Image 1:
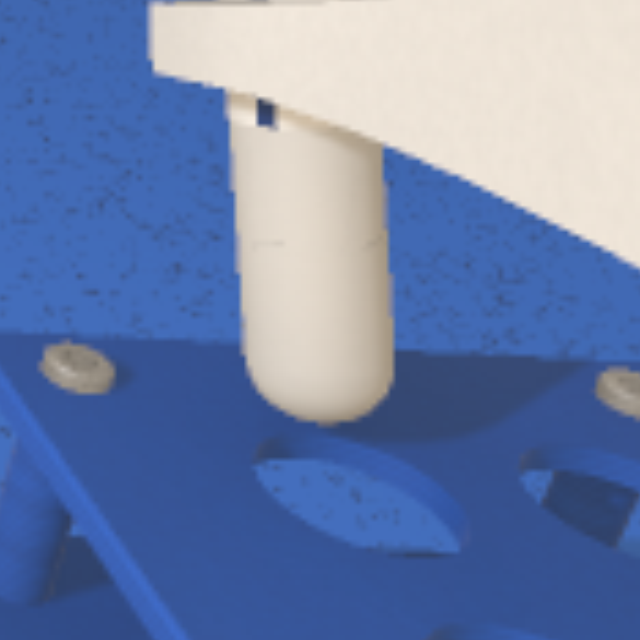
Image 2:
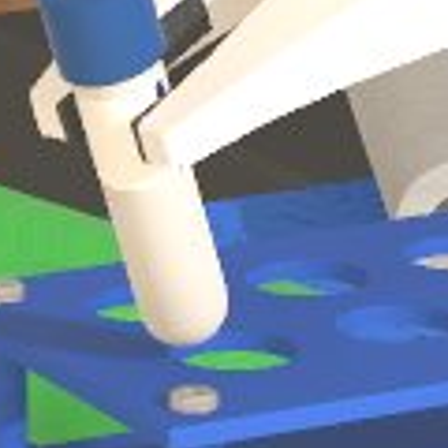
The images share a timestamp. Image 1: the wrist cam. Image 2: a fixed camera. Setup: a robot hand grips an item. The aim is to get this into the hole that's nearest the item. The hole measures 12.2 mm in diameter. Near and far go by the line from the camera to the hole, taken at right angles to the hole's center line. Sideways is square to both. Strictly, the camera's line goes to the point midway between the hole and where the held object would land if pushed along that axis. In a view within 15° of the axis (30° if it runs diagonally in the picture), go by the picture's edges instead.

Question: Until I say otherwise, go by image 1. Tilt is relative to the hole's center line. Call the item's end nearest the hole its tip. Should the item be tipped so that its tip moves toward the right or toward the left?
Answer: Its tip should move toward the left.
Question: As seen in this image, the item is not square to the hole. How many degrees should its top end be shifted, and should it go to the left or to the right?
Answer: 19 degrees, to the right
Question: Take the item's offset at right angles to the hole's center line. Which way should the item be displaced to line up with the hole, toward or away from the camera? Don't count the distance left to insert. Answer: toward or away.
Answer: toward
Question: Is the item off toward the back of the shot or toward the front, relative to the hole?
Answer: Toward the back
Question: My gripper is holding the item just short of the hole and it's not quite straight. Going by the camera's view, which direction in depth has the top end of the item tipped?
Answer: Away from the camera
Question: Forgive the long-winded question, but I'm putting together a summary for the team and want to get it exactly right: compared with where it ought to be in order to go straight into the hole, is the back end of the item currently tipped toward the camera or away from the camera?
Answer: Away
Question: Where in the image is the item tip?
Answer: (322, 419)
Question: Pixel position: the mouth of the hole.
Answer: (359, 492)
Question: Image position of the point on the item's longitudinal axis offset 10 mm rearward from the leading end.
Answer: (312, 268)
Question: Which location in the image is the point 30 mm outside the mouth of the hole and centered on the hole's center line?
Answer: (519, 70)
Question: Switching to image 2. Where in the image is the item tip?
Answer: (193, 336)
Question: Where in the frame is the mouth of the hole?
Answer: (236, 350)
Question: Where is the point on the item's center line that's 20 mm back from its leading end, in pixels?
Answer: (143, 163)
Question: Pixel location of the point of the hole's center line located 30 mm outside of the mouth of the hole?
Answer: (236, 42)
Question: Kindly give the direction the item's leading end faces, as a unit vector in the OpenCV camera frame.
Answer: [0.26, 0.78, 0.56]
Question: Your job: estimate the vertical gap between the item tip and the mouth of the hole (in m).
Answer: 0.0021 m
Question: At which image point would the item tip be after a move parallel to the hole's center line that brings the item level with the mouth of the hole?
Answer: (193, 358)
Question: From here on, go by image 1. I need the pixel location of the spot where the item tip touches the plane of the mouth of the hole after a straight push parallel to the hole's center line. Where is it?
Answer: (312, 445)
